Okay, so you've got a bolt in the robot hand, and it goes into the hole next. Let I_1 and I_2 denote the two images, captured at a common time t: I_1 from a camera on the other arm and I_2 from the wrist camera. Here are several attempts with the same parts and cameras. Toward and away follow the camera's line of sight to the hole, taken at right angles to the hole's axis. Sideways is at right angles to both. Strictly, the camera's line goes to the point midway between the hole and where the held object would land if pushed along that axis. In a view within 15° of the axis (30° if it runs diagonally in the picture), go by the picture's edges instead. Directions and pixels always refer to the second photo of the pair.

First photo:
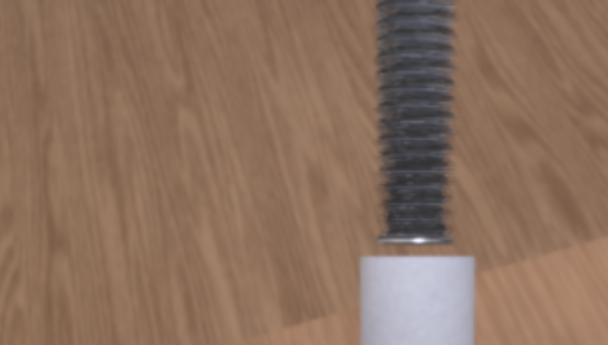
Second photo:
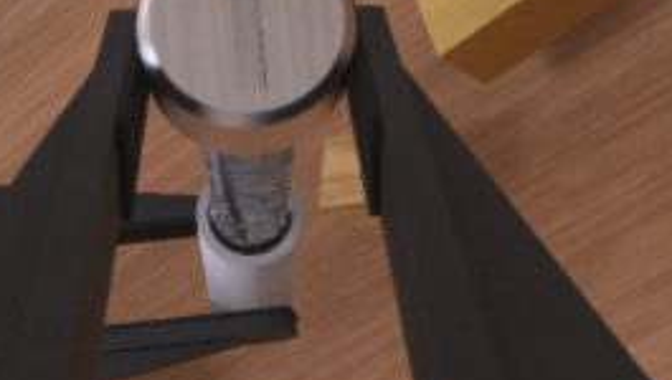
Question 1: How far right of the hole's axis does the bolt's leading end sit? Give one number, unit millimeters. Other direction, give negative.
0.0
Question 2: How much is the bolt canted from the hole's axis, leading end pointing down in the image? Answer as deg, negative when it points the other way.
0
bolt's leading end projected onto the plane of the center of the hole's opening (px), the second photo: (249, 211)

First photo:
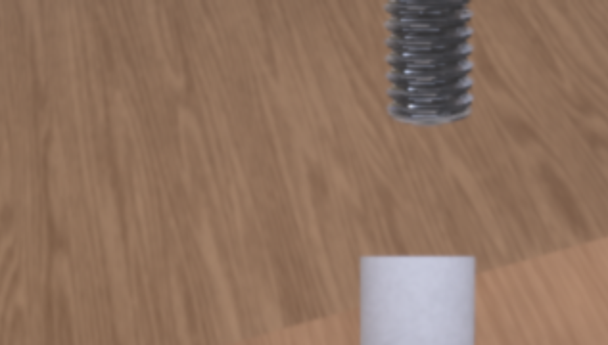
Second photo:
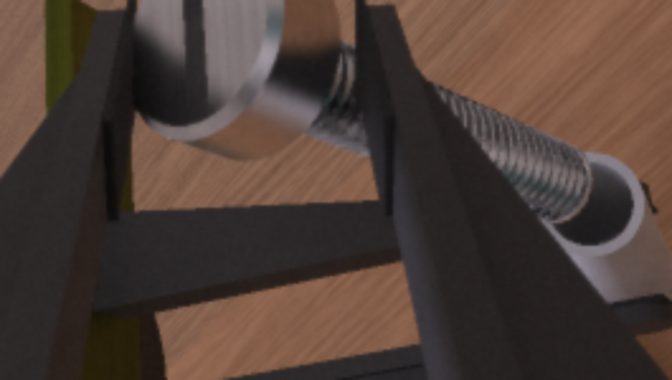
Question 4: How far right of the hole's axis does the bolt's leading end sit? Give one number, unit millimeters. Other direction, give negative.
-2.2
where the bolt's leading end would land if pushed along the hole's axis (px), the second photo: (577, 217)

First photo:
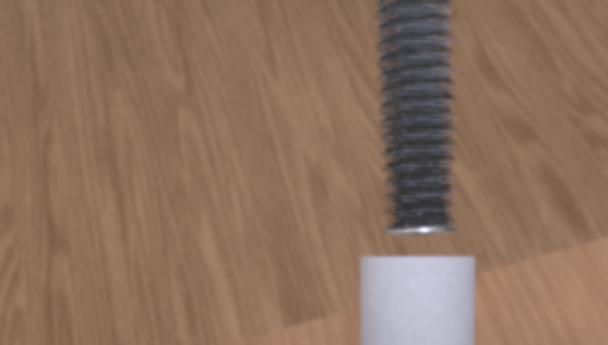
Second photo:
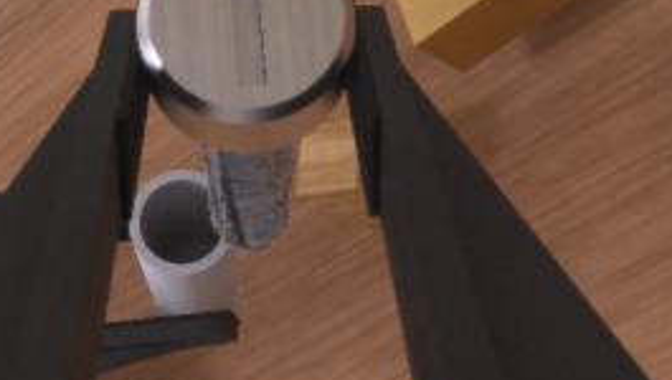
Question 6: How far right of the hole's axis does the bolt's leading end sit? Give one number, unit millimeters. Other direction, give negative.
8.7
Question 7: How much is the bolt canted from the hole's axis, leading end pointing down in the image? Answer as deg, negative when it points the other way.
2
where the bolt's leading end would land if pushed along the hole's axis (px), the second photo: (250, 219)
